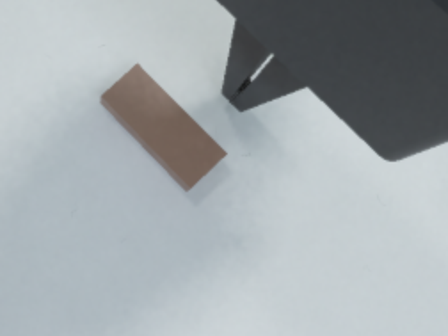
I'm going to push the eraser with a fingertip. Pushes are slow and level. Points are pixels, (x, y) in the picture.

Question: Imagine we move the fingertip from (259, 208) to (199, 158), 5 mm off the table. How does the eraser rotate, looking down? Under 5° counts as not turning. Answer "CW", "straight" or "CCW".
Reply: straight
